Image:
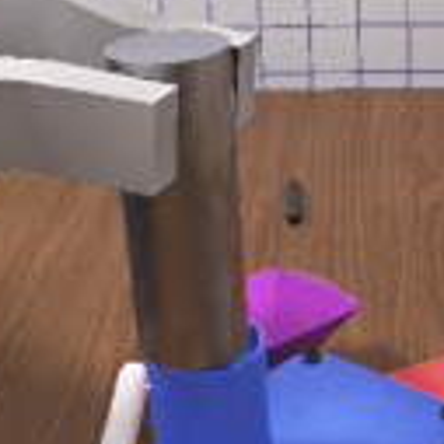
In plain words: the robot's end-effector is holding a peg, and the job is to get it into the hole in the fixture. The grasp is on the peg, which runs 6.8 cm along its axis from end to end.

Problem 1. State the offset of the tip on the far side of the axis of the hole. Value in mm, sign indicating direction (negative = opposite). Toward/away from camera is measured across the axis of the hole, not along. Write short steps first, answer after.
Tip at [194, 340], hole at [203, 342]
Gap along the axis ≈ 3.0 mm
Pushed straight in, it lands at [195, 351]
Its miss has a component of 8.9 px closer to the camera
Scale that way ≈ 2.28 px/mm
Offset = 8.9 / 2.28 = 3.9 mm
Answer: -3.9
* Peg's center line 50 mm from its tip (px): [174, 129]
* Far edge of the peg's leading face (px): [191, 312]
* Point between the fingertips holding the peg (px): [208, 109]
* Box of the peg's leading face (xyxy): [138, 312, 249, 371]
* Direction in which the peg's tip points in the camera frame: [0.03, 0.87, 0.48]
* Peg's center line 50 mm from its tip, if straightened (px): [173, 128]
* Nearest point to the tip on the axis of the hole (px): [202, 330]
